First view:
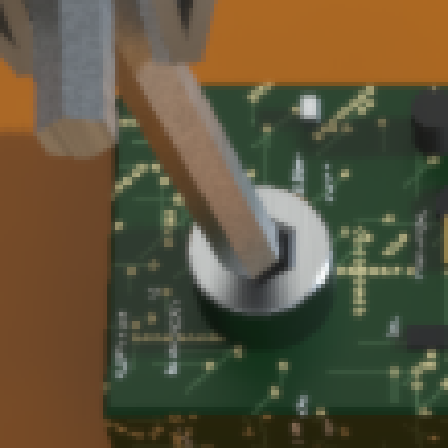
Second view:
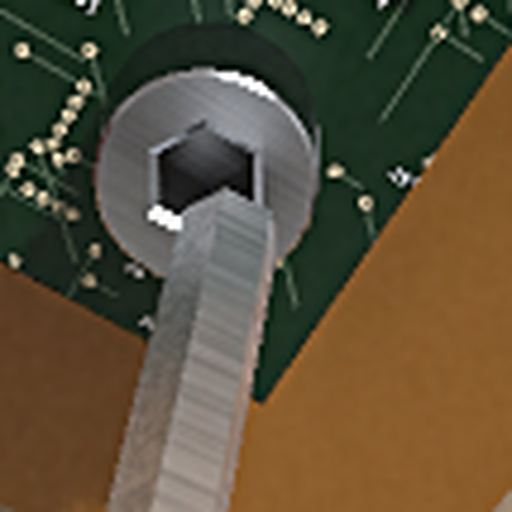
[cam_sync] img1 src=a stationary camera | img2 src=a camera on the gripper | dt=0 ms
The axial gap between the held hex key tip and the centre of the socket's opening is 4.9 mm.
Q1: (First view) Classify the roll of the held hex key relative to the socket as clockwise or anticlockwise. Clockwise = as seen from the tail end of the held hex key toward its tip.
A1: Anticlockwise
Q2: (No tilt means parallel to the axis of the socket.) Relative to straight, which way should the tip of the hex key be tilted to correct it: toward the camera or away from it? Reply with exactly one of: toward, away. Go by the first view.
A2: away
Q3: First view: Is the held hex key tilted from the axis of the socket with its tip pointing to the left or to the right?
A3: Right
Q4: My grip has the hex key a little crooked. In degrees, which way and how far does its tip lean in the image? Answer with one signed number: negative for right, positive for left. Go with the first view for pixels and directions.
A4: -10°
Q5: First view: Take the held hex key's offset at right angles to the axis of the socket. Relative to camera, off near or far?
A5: Near
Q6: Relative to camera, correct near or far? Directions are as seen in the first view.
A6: Far
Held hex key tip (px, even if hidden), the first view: (251, 252)
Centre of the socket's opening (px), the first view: (258, 248)
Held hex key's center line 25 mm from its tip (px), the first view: (201, 163)
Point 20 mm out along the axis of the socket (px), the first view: (246, 178)
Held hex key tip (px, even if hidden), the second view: (230, 231)
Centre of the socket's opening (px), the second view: (205, 184)
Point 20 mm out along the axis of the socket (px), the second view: (196, 287)
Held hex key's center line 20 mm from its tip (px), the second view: (199, 370)
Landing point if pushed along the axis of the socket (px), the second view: (231, 207)
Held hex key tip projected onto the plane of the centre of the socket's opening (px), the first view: (254, 268)
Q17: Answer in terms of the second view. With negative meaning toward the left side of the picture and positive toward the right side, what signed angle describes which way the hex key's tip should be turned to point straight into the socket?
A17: -5°
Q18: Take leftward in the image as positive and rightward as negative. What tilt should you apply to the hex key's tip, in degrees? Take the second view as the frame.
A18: 5°
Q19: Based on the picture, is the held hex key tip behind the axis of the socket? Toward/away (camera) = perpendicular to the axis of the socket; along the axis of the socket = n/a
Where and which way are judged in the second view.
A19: Yes
